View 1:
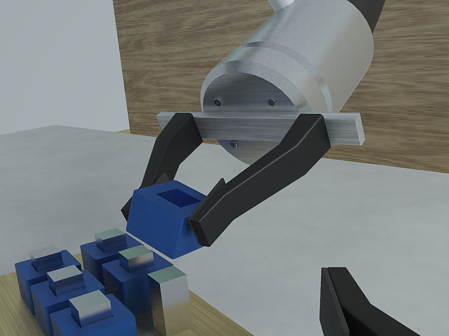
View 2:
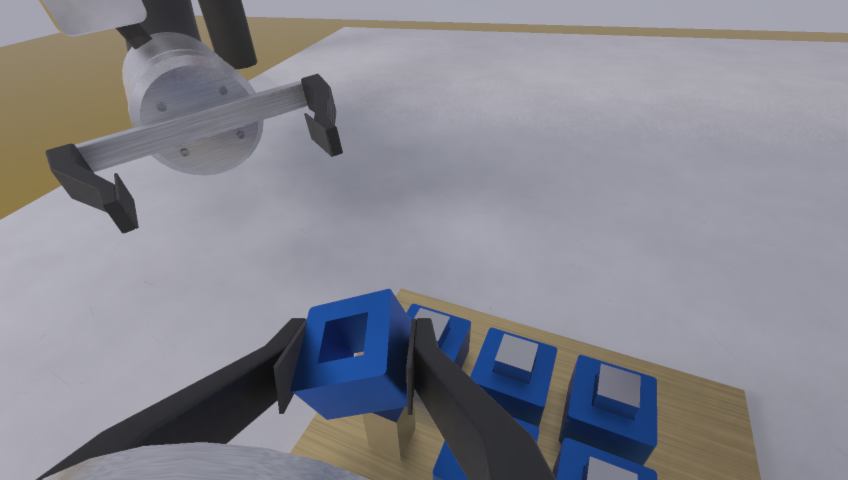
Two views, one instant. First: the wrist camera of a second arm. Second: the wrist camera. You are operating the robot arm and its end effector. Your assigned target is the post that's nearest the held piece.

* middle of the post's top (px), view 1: [166, 274]
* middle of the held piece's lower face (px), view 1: [169, 236]
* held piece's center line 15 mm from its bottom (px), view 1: [176, 207]
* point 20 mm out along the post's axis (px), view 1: [161, 234]
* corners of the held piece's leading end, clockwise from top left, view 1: [124, 230], [167, 216], [213, 242], [172, 260]
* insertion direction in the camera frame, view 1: [0.09, 0.97, 0.23]
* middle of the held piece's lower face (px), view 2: [371, 369]
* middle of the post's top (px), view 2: [387, 398]
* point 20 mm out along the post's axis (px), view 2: [383, 364]
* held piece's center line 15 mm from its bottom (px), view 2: [351, 346]
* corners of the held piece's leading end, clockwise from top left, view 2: [338, 339], [414, 322], [413, 406], [324, 420]
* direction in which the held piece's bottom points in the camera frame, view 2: [0.34, 0.68, 0.65]
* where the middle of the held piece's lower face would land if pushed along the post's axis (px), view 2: [376, 401]
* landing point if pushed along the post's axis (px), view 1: [174, 274]

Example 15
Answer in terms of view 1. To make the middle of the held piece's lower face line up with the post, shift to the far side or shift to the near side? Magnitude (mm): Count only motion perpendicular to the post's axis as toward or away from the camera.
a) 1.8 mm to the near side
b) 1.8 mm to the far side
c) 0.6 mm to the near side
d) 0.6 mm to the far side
b

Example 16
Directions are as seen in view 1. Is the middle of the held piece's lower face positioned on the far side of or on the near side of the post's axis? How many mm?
1.8 mm to the near side

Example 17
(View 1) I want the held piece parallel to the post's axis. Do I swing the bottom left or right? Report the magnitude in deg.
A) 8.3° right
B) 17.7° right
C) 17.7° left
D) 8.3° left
B

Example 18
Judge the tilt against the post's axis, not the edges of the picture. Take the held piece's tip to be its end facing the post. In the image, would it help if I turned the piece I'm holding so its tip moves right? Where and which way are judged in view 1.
Yes

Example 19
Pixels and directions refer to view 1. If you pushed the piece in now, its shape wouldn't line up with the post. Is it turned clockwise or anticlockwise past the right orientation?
It's turned anticlockwise past it.

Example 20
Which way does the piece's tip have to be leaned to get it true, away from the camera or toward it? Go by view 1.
Toward
